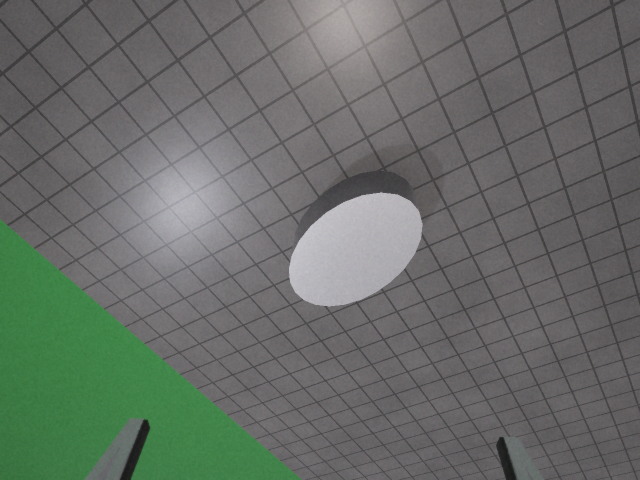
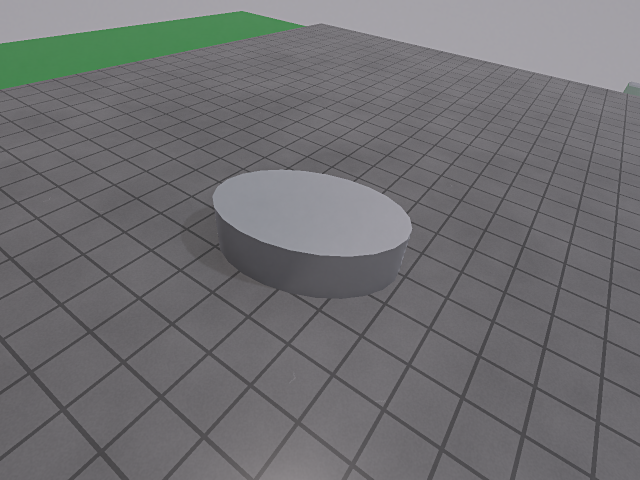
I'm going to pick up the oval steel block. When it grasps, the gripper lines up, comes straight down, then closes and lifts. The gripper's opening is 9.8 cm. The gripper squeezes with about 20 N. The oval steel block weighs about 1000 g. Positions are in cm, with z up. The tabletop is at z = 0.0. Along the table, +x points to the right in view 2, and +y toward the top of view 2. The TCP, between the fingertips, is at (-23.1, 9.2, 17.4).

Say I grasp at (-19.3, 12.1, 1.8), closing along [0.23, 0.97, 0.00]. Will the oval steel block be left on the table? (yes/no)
no
